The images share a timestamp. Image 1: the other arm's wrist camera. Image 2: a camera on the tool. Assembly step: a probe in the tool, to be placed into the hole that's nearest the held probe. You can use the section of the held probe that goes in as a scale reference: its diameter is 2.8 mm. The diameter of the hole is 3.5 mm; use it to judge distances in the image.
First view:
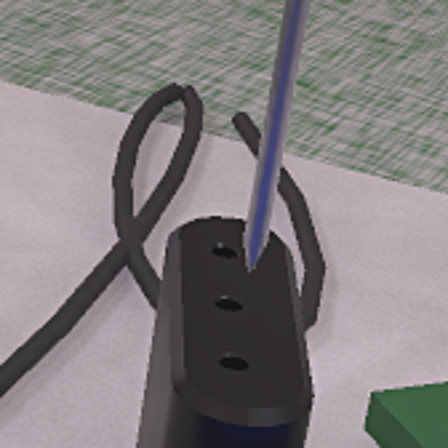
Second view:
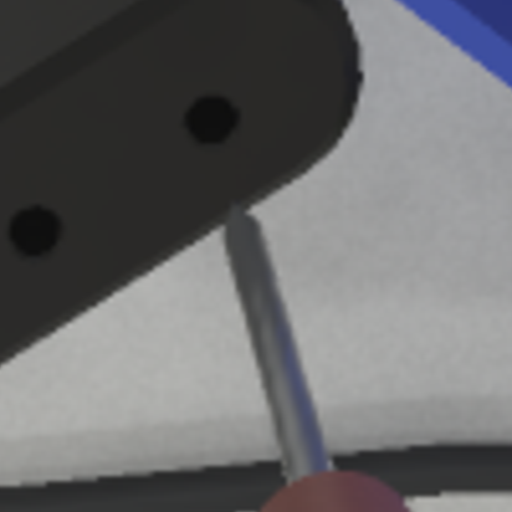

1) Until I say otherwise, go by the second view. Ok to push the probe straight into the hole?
Yes. It's lined up and straight, so slide it straight in.
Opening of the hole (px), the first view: [234, 361]
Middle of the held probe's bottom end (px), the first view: [249, 271]
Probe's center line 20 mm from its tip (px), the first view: [277, 117]
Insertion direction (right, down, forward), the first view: [-0.17, 0.89, 0.43]
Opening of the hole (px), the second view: [212, 122]
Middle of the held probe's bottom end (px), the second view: [235, 206]
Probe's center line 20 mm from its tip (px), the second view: [278, 359]
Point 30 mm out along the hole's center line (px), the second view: [273, 341]
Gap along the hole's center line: 12.3 mm
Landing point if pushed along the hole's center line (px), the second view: [211, 122]
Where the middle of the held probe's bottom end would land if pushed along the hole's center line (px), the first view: [234, 361]
